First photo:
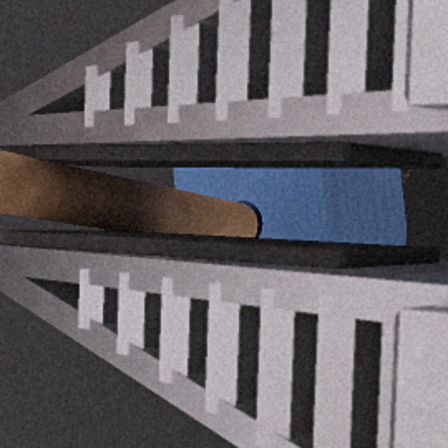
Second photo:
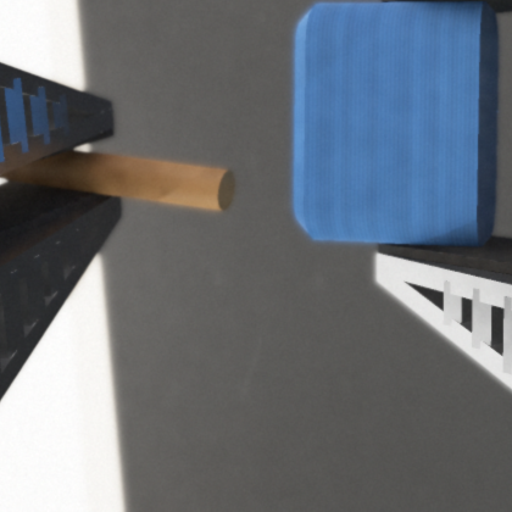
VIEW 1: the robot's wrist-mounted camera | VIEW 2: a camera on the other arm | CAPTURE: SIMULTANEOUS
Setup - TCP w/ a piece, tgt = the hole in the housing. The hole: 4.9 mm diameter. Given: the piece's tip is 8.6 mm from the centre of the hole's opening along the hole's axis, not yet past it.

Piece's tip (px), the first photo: (237, 226)
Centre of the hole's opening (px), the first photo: (242, 223)
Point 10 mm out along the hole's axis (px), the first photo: (187, 223)
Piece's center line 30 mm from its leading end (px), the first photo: (25, 186)
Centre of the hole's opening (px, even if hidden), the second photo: (314, 181)
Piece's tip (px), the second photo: (226, 190)
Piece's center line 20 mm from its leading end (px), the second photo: (63, 167)
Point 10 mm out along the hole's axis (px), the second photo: (233, 179)
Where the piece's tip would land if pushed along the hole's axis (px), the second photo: (300, 192)
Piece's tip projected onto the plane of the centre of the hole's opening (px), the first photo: (283, 226)
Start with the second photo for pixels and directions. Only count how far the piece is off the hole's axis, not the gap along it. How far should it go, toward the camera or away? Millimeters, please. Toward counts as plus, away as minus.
-4.7 mm
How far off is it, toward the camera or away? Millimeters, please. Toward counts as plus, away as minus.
+4.7 mm
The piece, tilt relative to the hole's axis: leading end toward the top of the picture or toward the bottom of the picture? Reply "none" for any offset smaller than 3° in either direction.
Down
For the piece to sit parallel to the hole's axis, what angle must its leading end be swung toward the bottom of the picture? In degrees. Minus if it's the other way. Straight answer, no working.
-5.8
